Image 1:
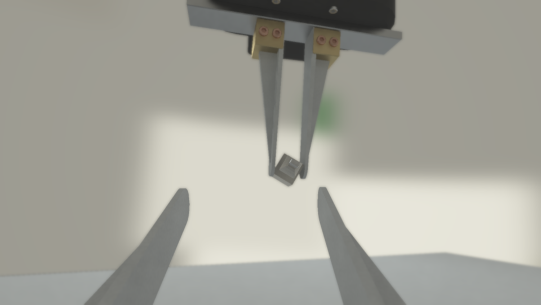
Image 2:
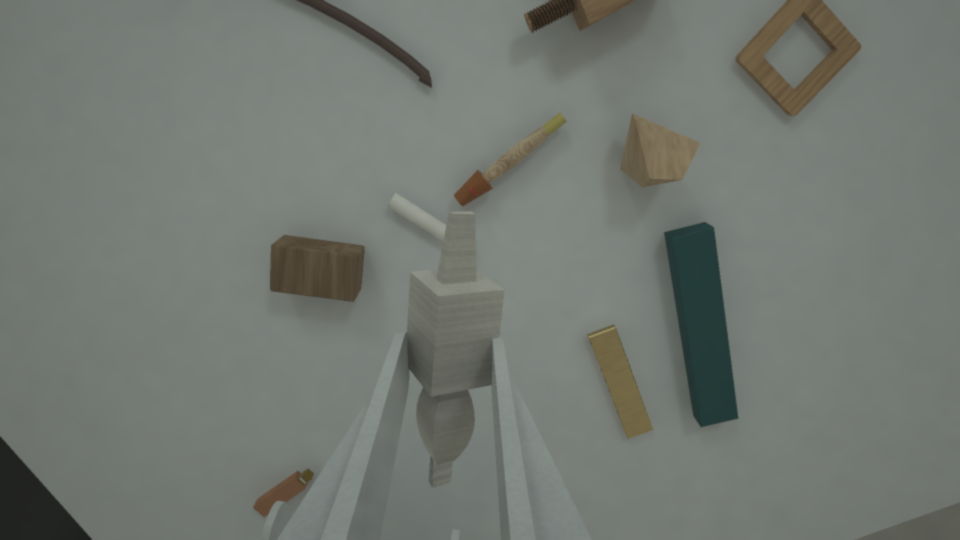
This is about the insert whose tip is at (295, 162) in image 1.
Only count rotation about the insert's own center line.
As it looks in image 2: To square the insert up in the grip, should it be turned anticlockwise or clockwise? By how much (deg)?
clockwise, 27°
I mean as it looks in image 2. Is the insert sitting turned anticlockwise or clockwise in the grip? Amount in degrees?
anticlockwise, 27°
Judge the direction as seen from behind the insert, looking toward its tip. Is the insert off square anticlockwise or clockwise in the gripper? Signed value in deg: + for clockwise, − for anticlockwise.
-27
